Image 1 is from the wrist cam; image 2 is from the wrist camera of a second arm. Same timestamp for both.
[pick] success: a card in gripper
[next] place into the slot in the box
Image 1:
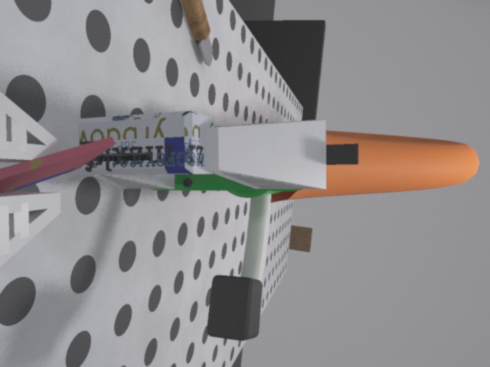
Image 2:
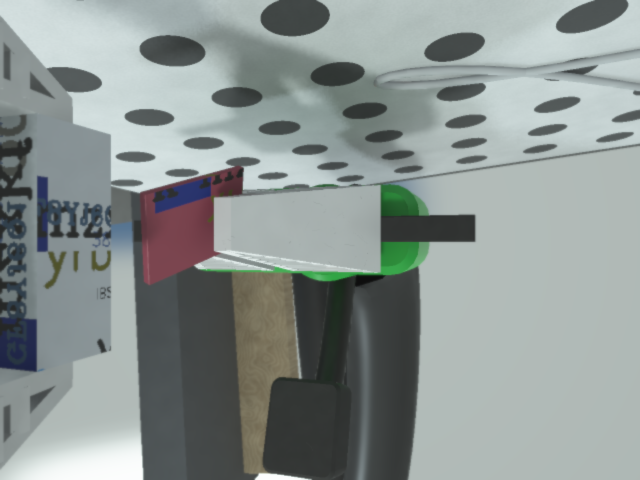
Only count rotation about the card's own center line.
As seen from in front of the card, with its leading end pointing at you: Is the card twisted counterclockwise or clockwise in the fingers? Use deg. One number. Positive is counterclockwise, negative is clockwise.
-15.8
